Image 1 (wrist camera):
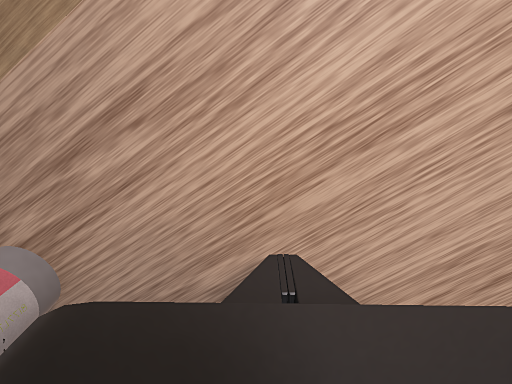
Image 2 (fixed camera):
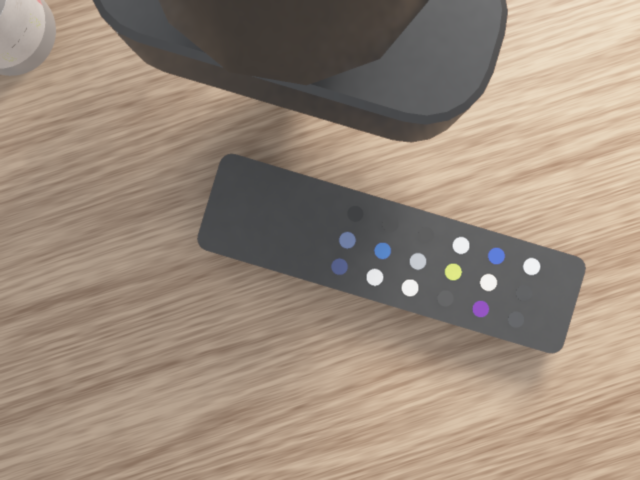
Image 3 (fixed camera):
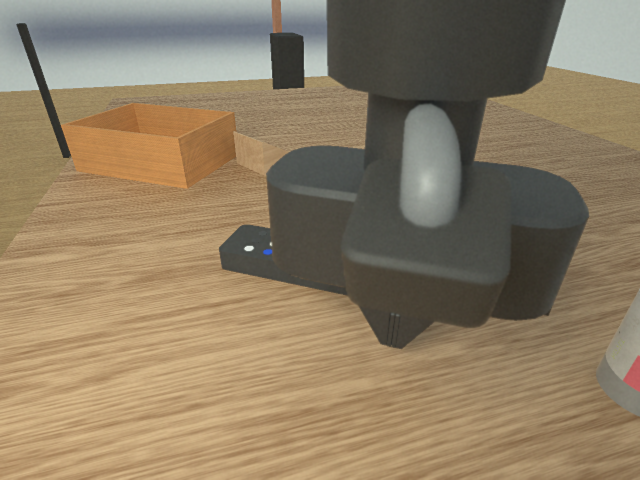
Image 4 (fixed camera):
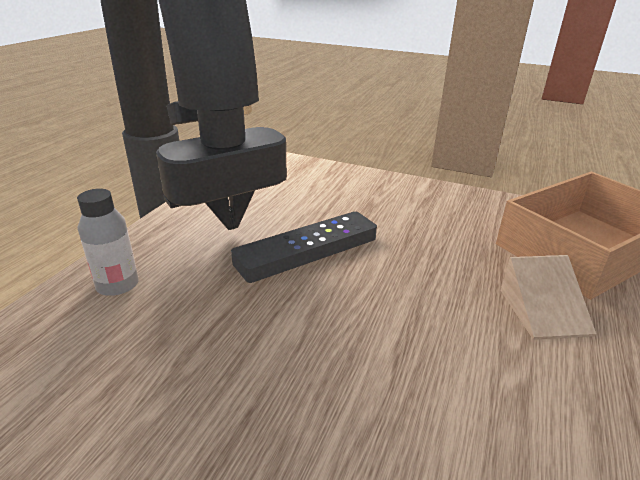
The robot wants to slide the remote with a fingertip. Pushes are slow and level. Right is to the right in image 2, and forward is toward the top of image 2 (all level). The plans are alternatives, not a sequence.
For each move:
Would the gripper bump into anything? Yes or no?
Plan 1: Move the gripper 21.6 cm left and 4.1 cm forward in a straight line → Yes
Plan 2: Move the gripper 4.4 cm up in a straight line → No
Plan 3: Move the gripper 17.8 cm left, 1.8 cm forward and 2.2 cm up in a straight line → Yes
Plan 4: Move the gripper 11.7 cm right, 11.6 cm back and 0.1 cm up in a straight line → Yes
